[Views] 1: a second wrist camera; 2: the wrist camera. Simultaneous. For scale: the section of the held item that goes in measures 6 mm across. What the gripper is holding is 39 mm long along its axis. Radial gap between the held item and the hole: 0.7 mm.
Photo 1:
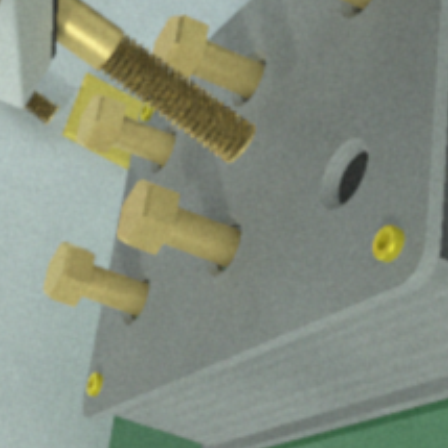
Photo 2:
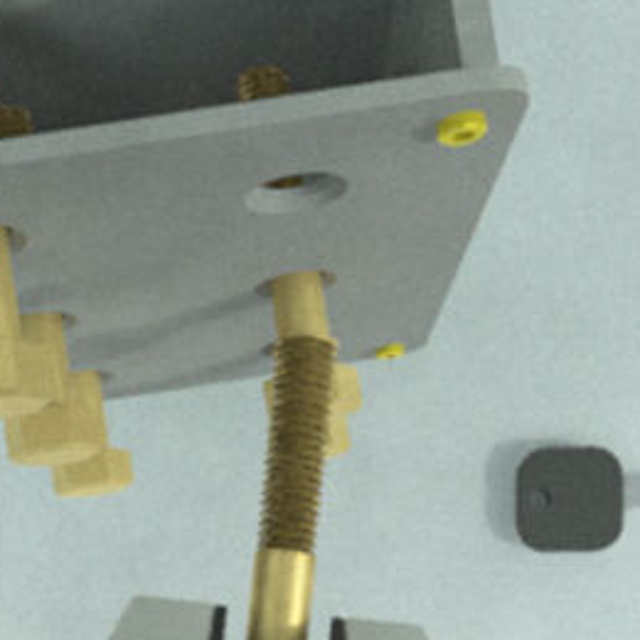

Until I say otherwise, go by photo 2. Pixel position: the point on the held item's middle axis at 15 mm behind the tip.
(291, 497)
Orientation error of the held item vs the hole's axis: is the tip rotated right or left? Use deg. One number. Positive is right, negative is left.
15
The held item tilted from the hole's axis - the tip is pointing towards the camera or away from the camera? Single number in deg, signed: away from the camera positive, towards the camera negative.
2
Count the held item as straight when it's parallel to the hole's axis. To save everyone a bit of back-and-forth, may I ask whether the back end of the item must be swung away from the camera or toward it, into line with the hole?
Away
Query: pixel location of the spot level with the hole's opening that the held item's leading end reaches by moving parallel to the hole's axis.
(287, 210)
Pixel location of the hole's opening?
(296, 193)
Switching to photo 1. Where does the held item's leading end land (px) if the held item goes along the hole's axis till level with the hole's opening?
(325, 179)
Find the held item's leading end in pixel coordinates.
(241, 144)
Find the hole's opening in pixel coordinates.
(343, 173)
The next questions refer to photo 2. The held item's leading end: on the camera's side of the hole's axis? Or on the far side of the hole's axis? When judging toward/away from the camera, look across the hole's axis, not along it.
Far side
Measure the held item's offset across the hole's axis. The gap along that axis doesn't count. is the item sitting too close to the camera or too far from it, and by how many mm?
too far from the camera, 4 mm
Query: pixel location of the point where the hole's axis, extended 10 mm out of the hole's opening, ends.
(313, 301)
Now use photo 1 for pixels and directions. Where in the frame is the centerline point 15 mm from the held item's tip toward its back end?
(145, 75)
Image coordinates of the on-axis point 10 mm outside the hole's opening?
(274, 145)
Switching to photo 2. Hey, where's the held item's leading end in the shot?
(307, 339)
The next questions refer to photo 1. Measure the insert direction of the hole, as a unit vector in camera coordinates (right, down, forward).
[0.91, 0.33, 0.26]
